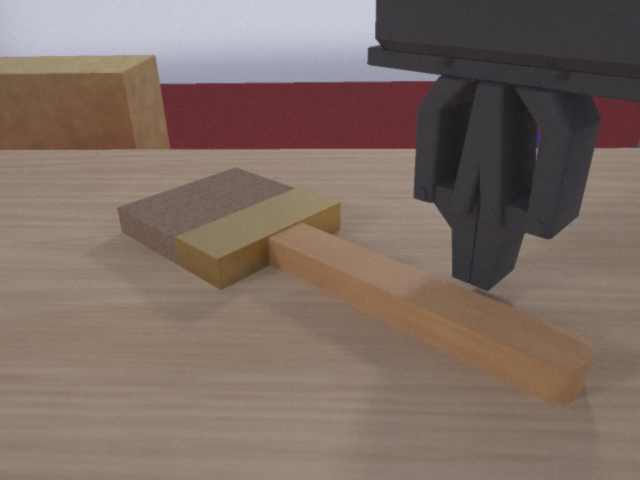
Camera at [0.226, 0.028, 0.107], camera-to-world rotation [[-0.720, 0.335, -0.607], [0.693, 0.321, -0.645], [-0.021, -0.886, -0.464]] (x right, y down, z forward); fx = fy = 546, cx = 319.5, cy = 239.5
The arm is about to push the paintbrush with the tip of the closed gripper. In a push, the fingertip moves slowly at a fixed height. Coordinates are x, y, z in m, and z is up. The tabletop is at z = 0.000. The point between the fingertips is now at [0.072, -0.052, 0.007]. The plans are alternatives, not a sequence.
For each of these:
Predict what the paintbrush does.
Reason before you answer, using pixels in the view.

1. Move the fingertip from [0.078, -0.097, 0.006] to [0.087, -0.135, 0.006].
Center of mass: [279, 240]
Path: [375, 240] to [295, 218]
Looking along the push, its line passes 0.021 m right of the center of mass.
Pushing on the right turns it counterclockwise.
Answer: It slides, and turns counterclockwise by about 10° (seen from above).

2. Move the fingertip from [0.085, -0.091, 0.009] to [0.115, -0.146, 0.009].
Center of mass: [279, 240]
Path: [375, 243] to [226, 225]
Looking along the push, its line passes 0.003 m right of the center of mass.
That leaves almost no lever to turn it.
Answer: It slides along with almost no turn.

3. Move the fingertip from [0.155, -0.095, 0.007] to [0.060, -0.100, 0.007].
Center of mass: [279, 240]
Path: [217, 320] to [397, 220]
Looking along the push, its line passes 0.025 m right of the center of mass.
Pushing on the right turns it counterclockwise.
Answer: It slides, and turns counterclockwise by about 45° (seen from above).

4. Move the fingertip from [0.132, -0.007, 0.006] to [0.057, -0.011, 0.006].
Center of mass: [279, 240]
Path: [516, 439] to [623, 302]
Looking along the push, its line passes 0.115 m right of the center of mass.
Pushing on the right turns it counterclockwise.
Answer: It slides, and turns counterclockwise by about 25° (seen from above).

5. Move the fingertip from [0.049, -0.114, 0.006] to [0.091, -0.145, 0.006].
Center of mass: [279, 240]
Path: [389, 205] to [272, 214]
Looking along the push, its line passes 0.026 m right of the center of mass.
Pushing on the right turns it counterclockwise.
Answer: It slides, and turns counterclockwise by about 15° (seen from above).
